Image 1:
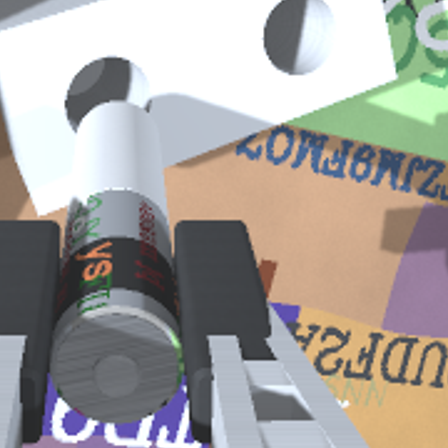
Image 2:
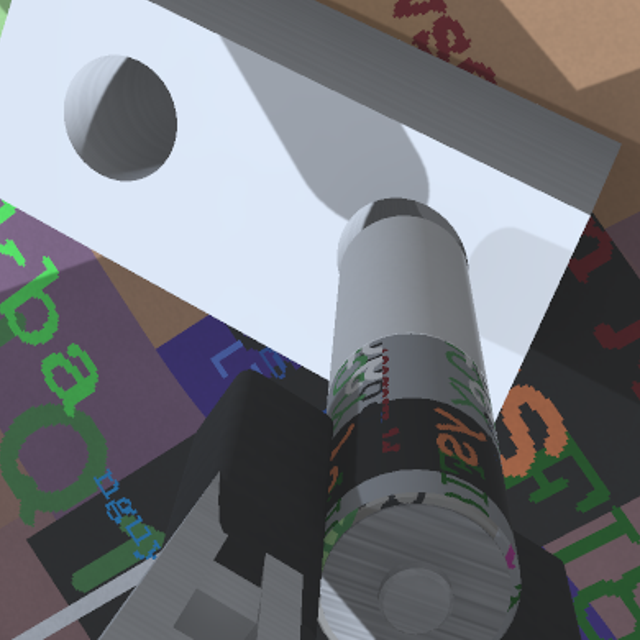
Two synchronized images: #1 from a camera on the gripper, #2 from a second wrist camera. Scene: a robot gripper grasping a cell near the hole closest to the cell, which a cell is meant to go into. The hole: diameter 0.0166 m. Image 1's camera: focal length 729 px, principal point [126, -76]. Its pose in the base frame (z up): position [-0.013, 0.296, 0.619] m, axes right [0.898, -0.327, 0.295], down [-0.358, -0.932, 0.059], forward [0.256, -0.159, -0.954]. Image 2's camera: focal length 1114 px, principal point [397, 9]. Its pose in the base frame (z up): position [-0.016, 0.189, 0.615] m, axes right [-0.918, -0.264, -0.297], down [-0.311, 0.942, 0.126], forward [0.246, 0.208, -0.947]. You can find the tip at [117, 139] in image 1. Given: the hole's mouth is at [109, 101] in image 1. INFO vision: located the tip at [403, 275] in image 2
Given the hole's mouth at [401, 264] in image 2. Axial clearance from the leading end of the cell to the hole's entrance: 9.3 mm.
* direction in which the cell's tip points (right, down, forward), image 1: [-0.01, -0.19, 0.98]
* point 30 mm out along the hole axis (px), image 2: [308, 372]
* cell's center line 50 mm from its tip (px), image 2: [415, 591]
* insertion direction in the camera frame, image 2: [0.30, -0.13, 0.95]
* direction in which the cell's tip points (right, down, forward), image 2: [-0.01, -0.19, 0.98]
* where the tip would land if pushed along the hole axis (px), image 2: [426, 247]
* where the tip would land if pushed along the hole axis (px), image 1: [103, 122]

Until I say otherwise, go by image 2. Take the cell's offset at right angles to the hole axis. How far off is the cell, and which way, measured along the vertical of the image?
2.4 mm toward the top

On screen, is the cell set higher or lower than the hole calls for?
higher

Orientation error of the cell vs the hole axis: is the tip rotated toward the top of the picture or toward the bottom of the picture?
up

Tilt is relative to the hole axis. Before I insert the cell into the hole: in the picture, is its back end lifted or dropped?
Dropped

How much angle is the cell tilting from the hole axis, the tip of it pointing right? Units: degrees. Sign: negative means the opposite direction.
-18

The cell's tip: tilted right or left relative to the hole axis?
left

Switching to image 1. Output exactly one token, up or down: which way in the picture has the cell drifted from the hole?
down

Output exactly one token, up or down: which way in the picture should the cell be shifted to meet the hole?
up
